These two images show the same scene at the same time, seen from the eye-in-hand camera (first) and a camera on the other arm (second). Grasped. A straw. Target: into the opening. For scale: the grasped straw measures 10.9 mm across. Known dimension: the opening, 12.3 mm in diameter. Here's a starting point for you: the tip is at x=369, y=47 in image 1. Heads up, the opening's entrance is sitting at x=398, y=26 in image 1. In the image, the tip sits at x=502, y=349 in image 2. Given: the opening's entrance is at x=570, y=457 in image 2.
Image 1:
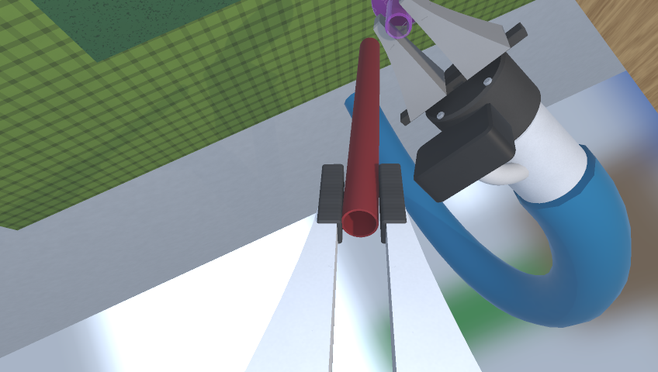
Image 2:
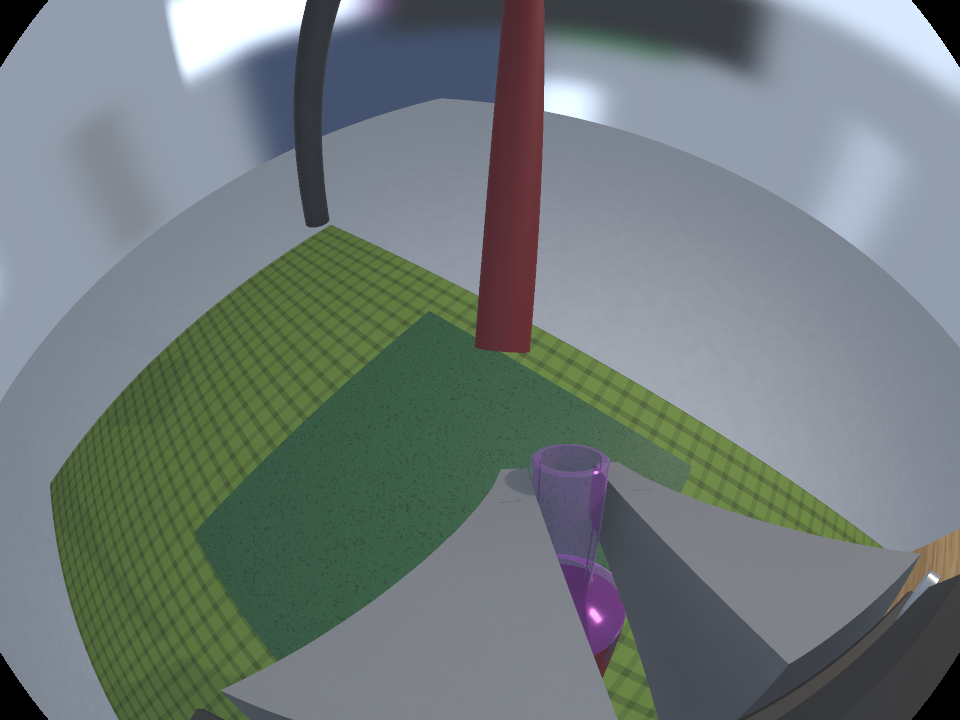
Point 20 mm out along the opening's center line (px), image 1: x=397, y=41
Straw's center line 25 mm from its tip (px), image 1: x=368, y=65
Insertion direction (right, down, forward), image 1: [0.13, -0.67, 0.73]
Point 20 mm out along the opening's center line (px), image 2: x=575, y=353
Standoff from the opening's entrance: 20 mm
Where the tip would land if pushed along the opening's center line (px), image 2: x=502, y=444
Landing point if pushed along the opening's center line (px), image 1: x=372, y=31
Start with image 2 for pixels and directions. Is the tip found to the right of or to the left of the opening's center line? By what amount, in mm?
14 mm left
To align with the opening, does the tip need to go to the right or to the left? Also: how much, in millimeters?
14 mm right
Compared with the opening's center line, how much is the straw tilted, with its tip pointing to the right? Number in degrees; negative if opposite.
-5.4
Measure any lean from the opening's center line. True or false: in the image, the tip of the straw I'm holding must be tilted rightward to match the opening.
True
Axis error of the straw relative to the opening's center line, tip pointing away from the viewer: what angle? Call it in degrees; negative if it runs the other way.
-2.8
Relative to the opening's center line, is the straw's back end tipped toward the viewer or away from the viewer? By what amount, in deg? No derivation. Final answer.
2.8° away
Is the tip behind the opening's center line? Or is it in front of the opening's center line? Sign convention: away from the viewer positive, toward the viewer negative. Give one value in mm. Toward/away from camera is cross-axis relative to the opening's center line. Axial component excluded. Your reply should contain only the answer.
6
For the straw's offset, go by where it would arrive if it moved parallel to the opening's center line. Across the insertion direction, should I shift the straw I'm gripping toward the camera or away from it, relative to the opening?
I should shift it toward the camera.
